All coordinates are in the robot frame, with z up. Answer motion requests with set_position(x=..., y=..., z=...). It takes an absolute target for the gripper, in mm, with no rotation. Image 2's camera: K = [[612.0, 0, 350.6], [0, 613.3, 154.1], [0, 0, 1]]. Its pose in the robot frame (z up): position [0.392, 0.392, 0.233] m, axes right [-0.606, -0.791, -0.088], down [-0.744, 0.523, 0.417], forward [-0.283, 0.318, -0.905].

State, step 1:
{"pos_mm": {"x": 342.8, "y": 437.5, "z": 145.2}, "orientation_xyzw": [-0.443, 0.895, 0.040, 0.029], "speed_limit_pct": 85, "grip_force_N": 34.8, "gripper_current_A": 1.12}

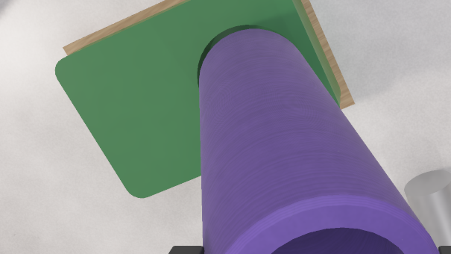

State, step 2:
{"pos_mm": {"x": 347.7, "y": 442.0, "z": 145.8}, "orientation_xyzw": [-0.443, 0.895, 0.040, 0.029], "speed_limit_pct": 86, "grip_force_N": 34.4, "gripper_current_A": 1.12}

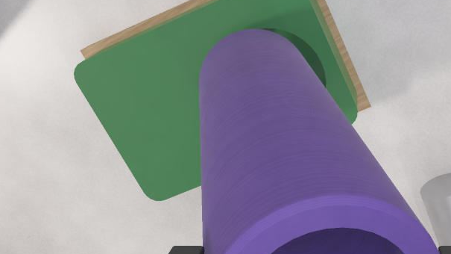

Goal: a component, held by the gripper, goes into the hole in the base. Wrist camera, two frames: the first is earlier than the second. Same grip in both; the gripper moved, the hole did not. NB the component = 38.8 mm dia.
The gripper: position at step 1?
{"x": 342.8, "y": 437.5, "z": 145.2}

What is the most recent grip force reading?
34.4 N
